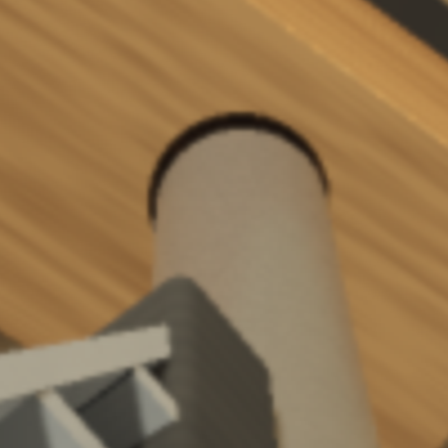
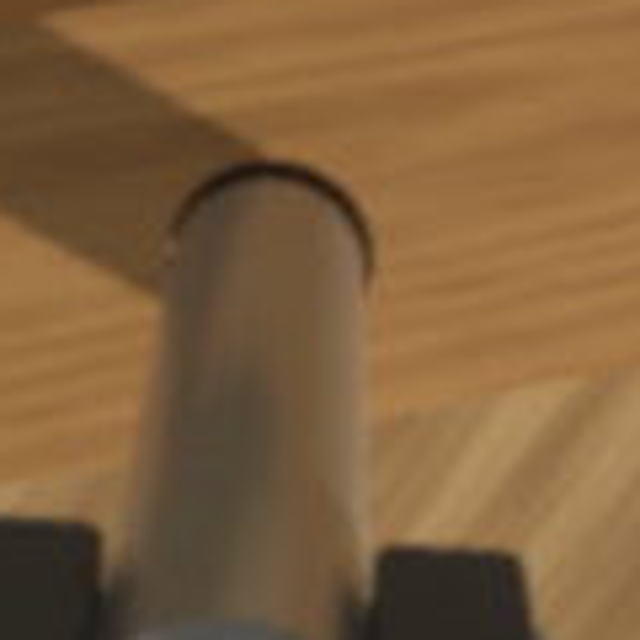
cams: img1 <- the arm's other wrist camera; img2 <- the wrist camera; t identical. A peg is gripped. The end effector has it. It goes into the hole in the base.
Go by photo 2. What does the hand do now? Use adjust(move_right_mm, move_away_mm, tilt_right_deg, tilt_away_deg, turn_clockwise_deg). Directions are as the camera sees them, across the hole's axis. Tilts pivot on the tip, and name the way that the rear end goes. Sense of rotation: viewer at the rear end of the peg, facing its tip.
adjust(0.1, -0.1, 0, 0, 0)
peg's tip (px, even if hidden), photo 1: [241, 209]
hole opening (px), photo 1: [238, 201]
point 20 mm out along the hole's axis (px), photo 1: [246, 278]
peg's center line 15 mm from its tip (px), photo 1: [245, 267]
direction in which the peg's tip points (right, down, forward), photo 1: [0.00, -0.42, 0.91]
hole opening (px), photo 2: [269, 257]
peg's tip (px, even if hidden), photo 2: [267, 266]
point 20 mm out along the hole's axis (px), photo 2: [261, 348]
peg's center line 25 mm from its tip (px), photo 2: [256, 382]
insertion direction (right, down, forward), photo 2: [-0.09, -0.25, 0.96]
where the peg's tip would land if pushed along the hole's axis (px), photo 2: [267, 258]
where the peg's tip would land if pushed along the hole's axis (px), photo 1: [240, 202]

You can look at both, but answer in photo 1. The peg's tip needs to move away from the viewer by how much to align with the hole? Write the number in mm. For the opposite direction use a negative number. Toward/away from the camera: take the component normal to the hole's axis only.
0
